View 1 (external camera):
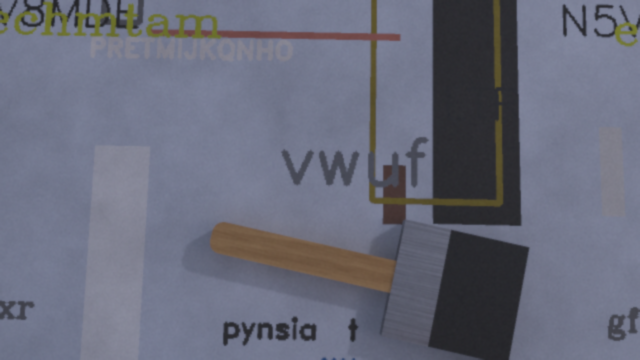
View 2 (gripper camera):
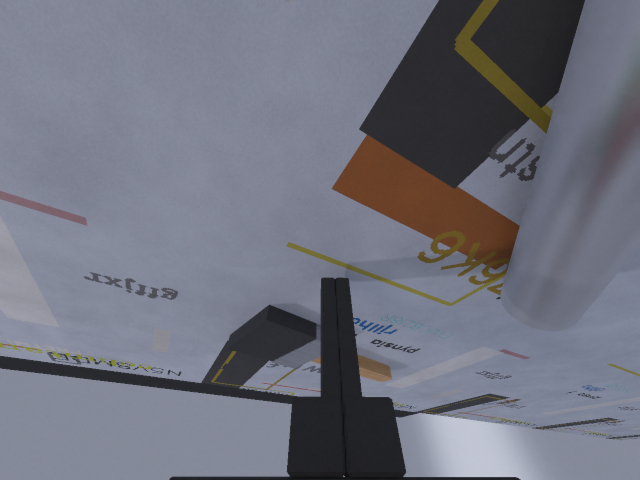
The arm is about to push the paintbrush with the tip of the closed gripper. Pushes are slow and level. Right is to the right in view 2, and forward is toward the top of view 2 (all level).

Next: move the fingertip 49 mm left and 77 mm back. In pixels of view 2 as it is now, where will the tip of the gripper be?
(271, 340)

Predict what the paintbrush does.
It slides, and turns counterclockwise by about 20° (seen from above).

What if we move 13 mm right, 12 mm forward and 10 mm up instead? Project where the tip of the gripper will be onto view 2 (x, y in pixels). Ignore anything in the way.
(360, 287)

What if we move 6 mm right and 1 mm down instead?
(344, 284)
